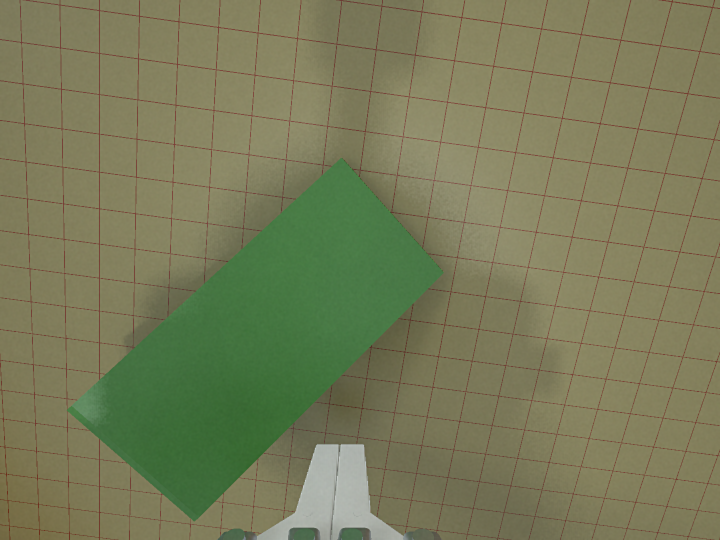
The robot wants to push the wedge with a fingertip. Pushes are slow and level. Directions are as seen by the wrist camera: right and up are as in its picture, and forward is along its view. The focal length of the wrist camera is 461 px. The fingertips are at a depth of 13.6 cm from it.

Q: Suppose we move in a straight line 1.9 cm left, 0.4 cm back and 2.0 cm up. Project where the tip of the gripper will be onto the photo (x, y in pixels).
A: (271, 399)

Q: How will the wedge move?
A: It slides along with almost no turn.

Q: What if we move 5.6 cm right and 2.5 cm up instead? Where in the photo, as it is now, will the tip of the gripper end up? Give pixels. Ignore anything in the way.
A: (531, 377)
